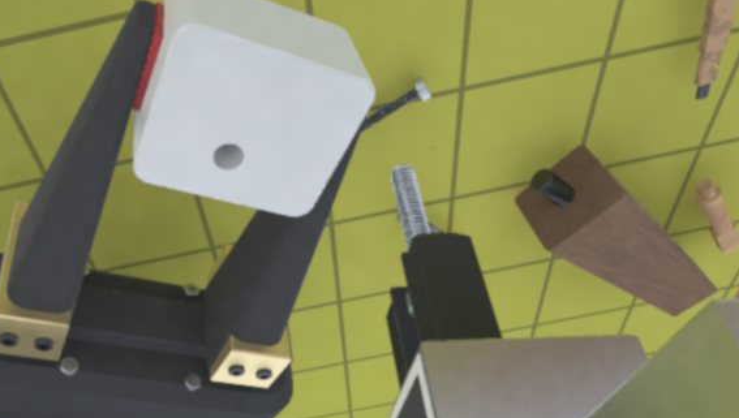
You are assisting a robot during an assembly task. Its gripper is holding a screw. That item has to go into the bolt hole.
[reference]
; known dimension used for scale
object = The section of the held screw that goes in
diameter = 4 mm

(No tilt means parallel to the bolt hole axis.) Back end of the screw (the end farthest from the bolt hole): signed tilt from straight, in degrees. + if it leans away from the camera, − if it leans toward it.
6°

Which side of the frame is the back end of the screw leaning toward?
Left

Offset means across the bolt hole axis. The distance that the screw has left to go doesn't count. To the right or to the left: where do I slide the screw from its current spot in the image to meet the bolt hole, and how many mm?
To the left, 28 mm
